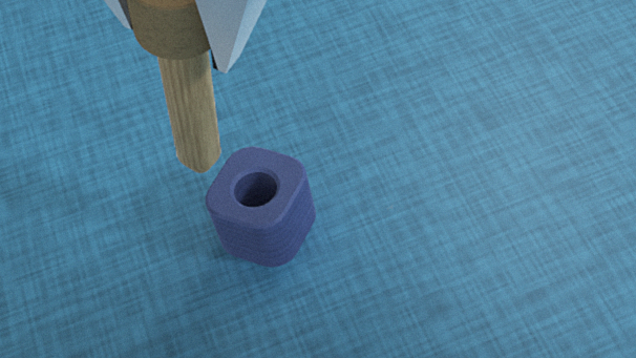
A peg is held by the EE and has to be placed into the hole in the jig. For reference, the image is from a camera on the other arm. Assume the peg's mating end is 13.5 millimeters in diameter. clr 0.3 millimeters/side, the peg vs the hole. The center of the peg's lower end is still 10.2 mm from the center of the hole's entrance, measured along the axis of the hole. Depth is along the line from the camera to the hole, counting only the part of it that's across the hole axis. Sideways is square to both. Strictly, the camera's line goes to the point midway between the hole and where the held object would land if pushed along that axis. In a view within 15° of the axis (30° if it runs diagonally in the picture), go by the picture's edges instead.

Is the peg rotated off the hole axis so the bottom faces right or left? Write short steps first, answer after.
Bottom at (201, 165)
50 mm back along its center line: (184, 64)
If it were straight, that would be at (158, 54)
The difference has a component of 21.8 px right
At about 3.73 px/mm, that's 21.8 / 3.73 = 5.8 mm
Its rear end leans asin(5.8 / 50) = 7° that way, so its bottom points left
So: left

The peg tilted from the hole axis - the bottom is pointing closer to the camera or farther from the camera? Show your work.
If it were straight, the peg would be seen about 40° from end-on
It's seen about 33° from end-on
Its rear end leans 40 - 33 = 7° closer to the camera, so its bottom points farther from the camera
So: farther

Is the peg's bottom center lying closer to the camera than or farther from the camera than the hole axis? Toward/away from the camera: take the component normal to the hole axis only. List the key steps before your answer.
Bottom at (201, 165), hole at (254, 187)
Gap along the axis ≈ 10.2 mm
Pushed straight in, it lands at (208, 184)
Its miss has a component of 17.9 px farther from the camera
Scale that way ≈ 2.43 px/mm
Offset = 17.9 / 2.43 = 7.4 mm
So: farther

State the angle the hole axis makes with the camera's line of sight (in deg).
38 degrees

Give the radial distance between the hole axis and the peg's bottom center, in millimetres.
15.4 mm
